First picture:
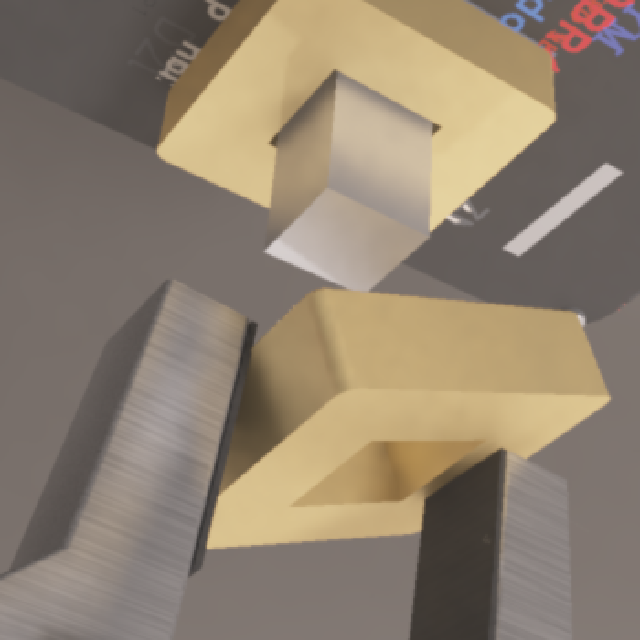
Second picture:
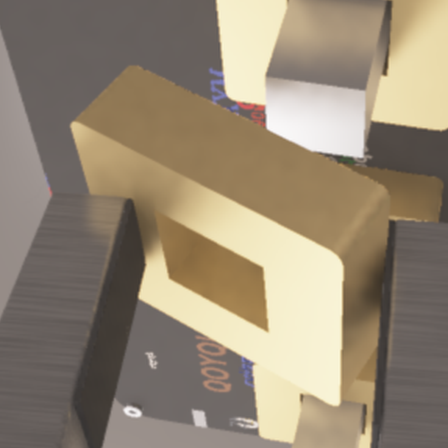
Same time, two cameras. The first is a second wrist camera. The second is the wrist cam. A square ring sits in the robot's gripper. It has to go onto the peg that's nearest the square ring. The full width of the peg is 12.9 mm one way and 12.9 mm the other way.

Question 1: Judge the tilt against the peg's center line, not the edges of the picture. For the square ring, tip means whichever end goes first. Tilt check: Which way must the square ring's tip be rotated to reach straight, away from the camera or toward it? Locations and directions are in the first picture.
The tip must be rotated 9° away from the camera.
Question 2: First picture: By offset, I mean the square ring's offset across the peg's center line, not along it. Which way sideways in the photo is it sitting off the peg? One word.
right
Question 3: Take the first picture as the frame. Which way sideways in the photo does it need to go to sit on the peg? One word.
left
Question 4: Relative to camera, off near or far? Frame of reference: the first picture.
Far
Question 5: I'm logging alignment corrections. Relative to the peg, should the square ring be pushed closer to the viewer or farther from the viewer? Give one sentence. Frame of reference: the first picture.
It should be pushed closer to the viewer.
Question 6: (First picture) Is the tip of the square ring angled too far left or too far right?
Too far left
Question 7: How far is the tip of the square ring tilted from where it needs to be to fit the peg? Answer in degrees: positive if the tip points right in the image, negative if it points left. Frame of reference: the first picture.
-19°
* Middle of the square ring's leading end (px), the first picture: (360, 384)
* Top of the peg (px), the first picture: (346, 244)
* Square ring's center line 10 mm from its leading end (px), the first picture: (387, 473)
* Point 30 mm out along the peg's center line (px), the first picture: (329, 487)
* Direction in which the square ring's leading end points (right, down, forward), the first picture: [-0.31, -0.86, 0.40]
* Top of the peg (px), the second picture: (315, 118)
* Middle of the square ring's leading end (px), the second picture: (261, 212)
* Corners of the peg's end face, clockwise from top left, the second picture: (264, 76), (365, 91), (362, 157), (268, 143)
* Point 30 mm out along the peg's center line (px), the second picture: (262, 312)
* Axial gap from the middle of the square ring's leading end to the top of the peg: 17 mm
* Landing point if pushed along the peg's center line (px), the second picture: (291, 111)
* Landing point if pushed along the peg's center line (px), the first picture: (367, 258)
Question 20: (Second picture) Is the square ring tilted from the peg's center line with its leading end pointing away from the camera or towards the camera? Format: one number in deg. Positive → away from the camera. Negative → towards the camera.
-6
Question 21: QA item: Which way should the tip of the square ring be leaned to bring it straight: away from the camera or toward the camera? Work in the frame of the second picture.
The tip should be leaned 6° away from the camera.
